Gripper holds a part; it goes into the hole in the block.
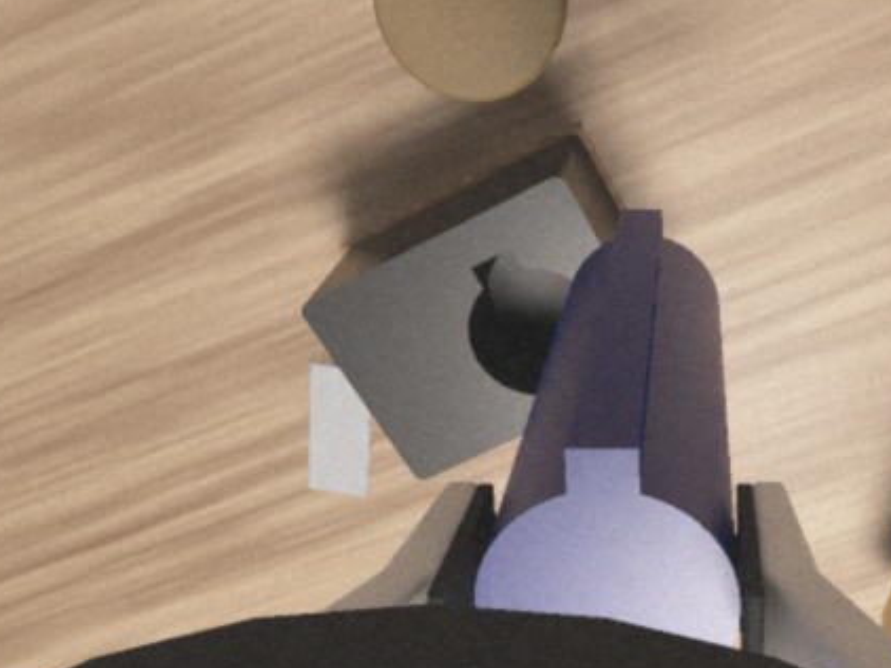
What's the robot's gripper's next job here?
Swing the part's back end 3.1 degrees further from the camera, pivoting on its tip. Turn it 26.4 degrees anticlockwise, as seen from its back end. Shift the part 21.0 mm to the left and 30.7 mm further from the camera. Then guide it straight in.
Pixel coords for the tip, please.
[643, 309]
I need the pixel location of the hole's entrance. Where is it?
[536, 333]
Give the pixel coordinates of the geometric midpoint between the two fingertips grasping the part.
[616, 525]
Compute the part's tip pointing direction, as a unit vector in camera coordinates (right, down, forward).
[0.00, -0.43, 0.90]
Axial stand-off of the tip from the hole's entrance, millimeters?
48.5 mm
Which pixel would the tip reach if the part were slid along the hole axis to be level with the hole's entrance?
[651, 232]
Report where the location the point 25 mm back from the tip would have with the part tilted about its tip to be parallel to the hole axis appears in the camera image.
[638, 361]
